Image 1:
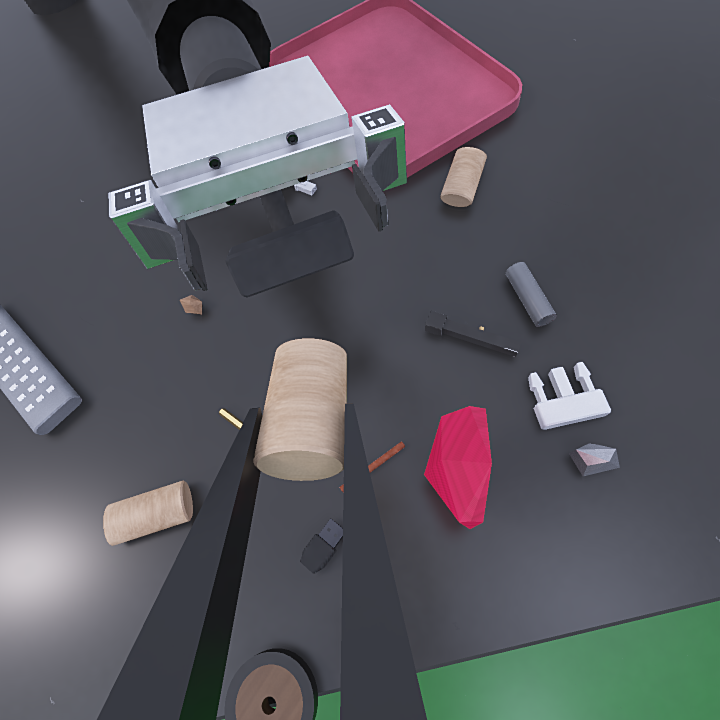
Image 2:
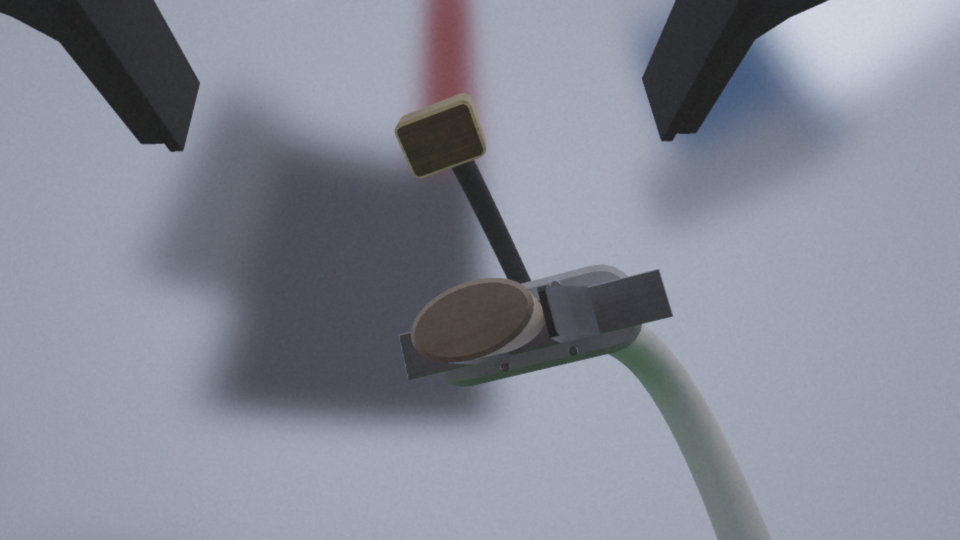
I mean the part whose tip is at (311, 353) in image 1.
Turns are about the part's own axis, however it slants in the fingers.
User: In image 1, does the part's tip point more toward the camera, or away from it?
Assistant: away

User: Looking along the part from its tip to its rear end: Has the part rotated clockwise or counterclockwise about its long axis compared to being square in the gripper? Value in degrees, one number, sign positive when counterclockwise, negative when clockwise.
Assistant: 6
